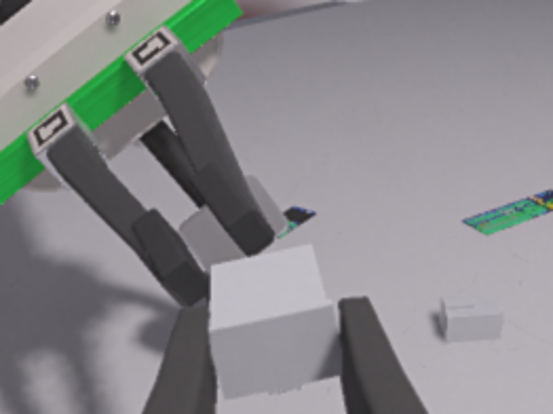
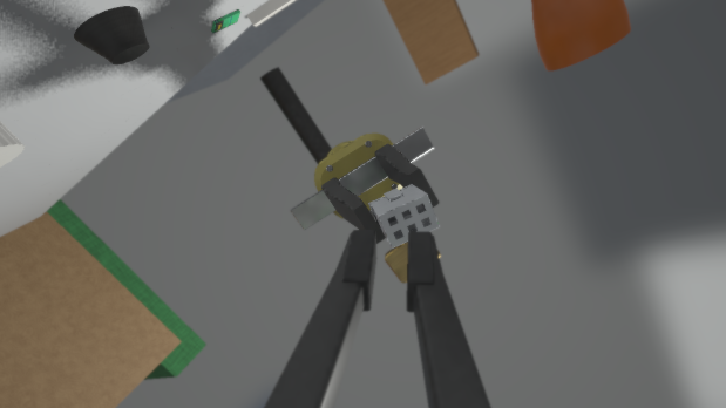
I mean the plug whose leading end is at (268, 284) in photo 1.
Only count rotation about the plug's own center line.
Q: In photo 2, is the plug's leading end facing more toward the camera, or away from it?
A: Toward
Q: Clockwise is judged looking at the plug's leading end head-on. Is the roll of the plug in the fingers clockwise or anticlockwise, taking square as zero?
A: Clockwise
